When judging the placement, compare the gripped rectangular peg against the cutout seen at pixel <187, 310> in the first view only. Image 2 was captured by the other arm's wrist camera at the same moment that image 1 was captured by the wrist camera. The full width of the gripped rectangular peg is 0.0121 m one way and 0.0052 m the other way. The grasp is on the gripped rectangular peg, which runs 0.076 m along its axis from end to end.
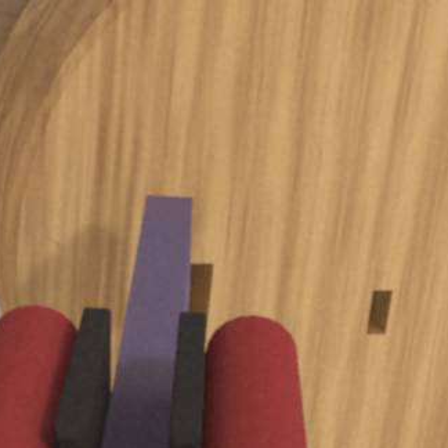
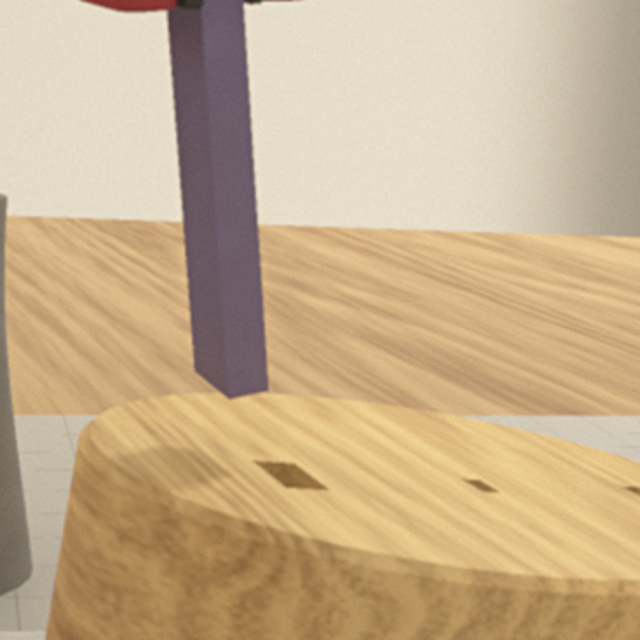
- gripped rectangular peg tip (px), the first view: [168, 246]
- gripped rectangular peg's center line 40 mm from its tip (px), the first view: [148, 413]
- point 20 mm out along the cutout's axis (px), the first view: [230, 370]
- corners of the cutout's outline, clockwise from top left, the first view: [169, 262], [213, 263], [204, 356], [161, 356]
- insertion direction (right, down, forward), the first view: [-0.31, -0.41, 0.86]
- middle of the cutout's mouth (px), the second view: [290, 475]
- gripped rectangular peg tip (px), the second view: [231, 381]
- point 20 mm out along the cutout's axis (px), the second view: [318, 314]
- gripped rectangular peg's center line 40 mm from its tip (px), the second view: [208, 66]
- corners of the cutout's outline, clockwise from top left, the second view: [251, 460], [294, 463], [330, 490], [286, 488]
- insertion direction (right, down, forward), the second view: [-0.18, 0.98, 0.05]
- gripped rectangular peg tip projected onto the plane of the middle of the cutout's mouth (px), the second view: [219, 449]
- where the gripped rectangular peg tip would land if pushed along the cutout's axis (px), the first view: [151, 224]
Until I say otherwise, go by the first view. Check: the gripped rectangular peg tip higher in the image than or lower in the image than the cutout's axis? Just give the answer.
higher
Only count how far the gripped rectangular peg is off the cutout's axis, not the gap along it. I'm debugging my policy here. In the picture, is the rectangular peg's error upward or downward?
Upward
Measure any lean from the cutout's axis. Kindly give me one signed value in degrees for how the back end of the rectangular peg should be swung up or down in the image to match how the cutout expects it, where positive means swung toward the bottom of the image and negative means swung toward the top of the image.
-3°
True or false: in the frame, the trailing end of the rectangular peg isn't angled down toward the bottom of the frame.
False
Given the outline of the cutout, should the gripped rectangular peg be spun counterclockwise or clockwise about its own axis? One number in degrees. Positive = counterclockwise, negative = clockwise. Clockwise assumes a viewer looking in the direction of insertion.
-4
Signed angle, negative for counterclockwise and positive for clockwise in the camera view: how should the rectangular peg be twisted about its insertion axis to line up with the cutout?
4°
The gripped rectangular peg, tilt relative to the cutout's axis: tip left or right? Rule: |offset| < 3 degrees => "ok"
right
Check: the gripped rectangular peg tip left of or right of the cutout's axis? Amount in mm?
left, 4 mm
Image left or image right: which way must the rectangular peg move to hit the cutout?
Image right
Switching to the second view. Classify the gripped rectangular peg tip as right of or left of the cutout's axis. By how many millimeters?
left, 9 mm
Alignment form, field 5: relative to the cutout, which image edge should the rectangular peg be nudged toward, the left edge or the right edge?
Right edge
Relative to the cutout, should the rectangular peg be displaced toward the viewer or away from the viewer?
Toward the viewer
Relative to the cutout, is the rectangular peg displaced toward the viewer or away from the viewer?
Away from the viewer
